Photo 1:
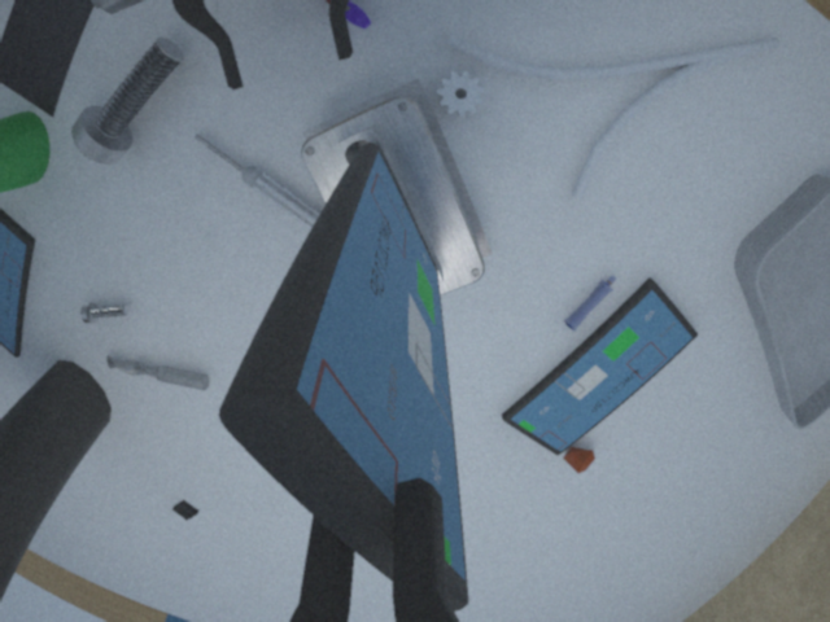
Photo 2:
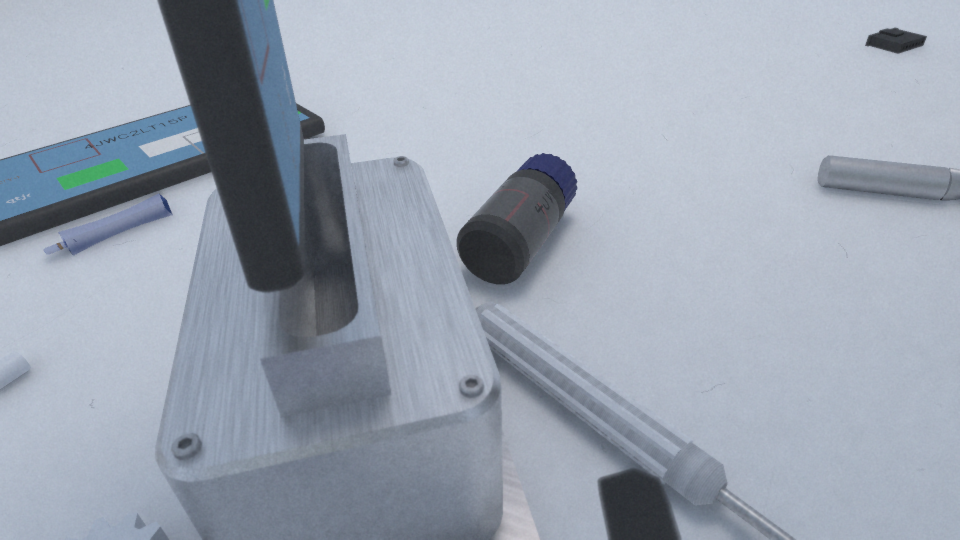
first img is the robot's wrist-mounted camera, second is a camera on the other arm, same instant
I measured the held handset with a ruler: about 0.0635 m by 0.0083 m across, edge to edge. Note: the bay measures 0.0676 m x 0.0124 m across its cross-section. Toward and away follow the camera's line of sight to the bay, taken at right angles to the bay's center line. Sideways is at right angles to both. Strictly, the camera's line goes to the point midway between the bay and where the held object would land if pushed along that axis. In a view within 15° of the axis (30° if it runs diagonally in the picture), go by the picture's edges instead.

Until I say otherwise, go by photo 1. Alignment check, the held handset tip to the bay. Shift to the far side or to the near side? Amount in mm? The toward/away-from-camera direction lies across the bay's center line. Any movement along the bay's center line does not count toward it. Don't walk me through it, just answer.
3 mm to the far side
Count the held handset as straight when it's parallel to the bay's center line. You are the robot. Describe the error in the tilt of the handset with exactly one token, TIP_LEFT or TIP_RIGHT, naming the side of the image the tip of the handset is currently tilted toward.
TIP_LEFT
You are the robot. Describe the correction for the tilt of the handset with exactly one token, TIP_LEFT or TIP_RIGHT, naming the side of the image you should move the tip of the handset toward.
TIP_RIGHT
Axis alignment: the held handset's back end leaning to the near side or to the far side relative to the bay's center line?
far side
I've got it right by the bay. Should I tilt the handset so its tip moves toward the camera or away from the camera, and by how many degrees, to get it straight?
Tip away from the camera, 3.5°
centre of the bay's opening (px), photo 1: [390, 216]
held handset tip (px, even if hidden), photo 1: [400, 214]
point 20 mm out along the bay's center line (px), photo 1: [385, 230]
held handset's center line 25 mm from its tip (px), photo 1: [398, 238]
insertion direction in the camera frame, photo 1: [0.03, -0.47, 0.88]
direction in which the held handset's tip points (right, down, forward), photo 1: [0.00, -0.53, 0.85]
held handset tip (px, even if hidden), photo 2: [282, 200]
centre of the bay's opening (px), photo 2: [313, 218]
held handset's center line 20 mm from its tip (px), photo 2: [255, 93]
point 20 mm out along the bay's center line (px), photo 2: [290, 120]
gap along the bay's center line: 5 mm
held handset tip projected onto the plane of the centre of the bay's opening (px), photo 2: [288, 221]
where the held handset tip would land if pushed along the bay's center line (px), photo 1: [400, 211]
